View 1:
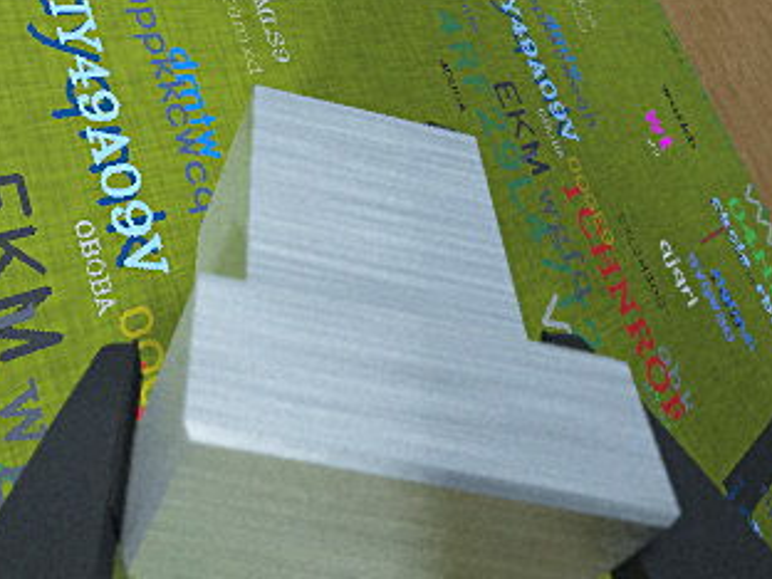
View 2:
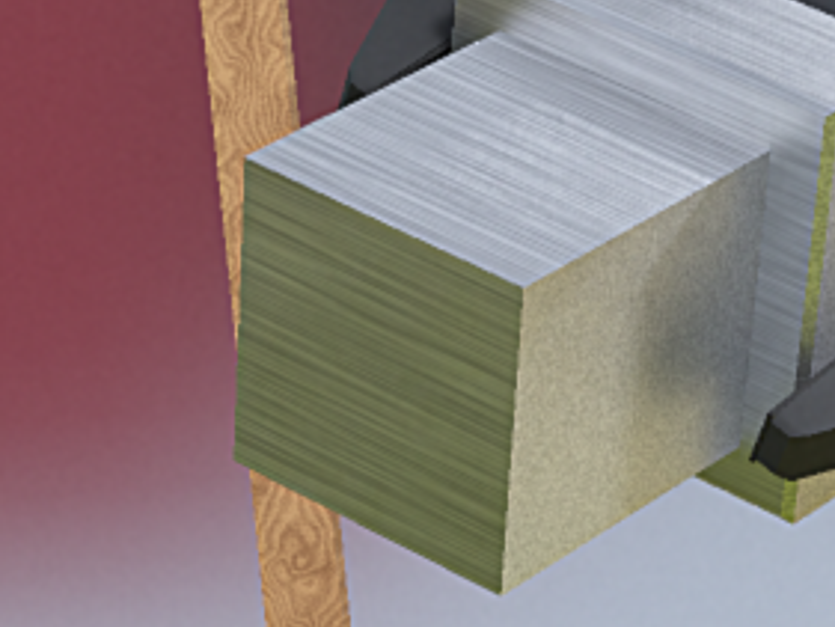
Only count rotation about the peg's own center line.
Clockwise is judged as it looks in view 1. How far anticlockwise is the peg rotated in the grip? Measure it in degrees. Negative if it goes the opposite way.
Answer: -18

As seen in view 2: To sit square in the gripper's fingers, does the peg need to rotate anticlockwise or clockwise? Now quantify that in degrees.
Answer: clockwise, 18°

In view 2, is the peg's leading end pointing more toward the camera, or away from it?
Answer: toward

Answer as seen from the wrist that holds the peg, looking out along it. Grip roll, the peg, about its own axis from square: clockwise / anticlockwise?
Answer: clockwise
